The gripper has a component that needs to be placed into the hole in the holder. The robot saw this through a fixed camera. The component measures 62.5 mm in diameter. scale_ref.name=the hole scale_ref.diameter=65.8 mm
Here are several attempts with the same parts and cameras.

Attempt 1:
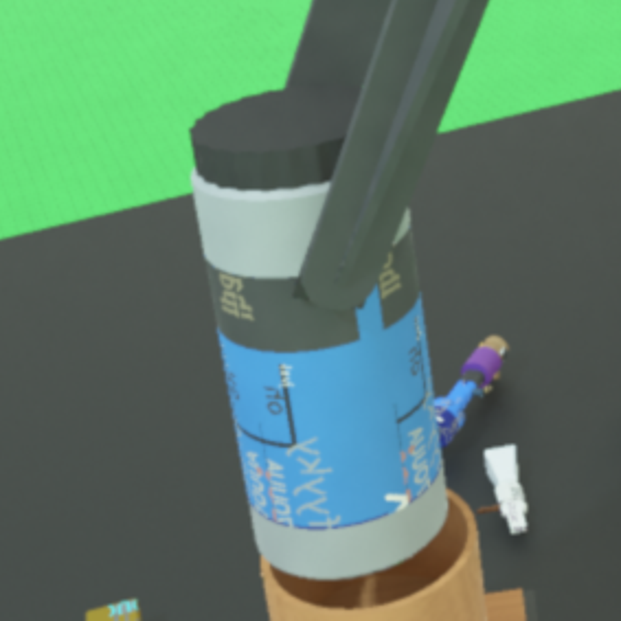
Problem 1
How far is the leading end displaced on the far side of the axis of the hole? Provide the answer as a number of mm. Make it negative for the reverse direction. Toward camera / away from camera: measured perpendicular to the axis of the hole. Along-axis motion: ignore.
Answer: -0.7
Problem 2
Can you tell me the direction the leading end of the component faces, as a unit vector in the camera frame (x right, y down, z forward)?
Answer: [0.08, 0.94, 0.32]

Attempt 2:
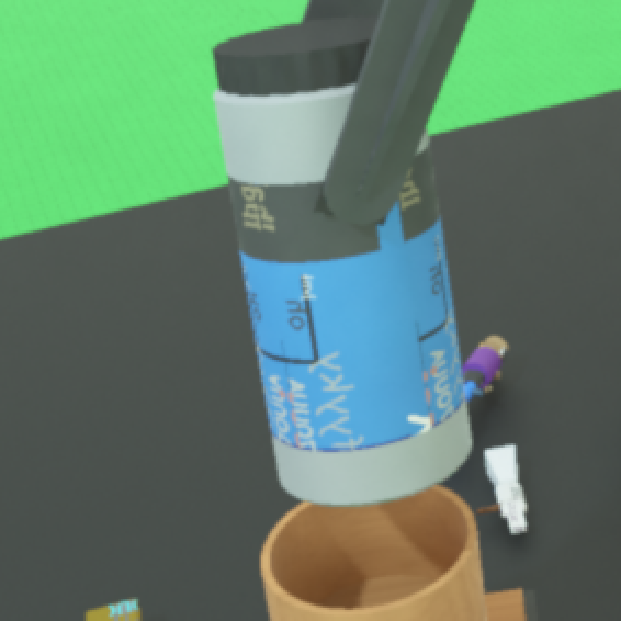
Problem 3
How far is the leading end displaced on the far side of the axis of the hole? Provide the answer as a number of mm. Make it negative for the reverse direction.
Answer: +1.0
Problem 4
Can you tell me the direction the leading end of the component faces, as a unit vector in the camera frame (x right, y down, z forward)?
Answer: [0.11, 0.97, 0.22]

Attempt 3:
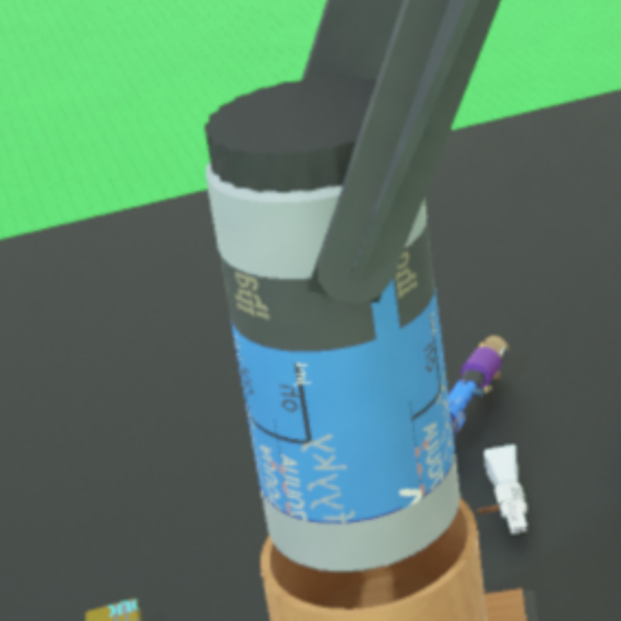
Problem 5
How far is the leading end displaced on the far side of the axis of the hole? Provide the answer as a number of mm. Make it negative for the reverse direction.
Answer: 0.0
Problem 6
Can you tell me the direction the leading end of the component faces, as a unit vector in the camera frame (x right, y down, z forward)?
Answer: [0.06, 0.93, 0.37]

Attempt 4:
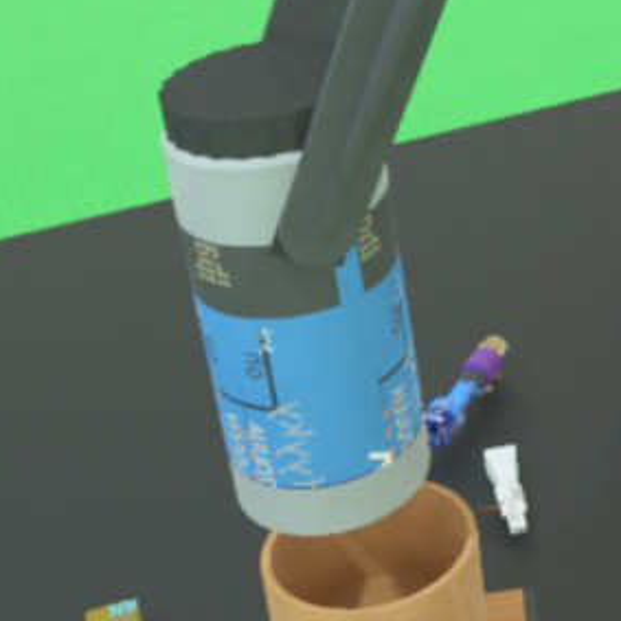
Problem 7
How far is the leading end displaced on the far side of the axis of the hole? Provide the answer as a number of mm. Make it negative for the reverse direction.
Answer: +4.2
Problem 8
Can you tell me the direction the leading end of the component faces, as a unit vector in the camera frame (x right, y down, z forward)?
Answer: [0.07, 0.91, 0.41]
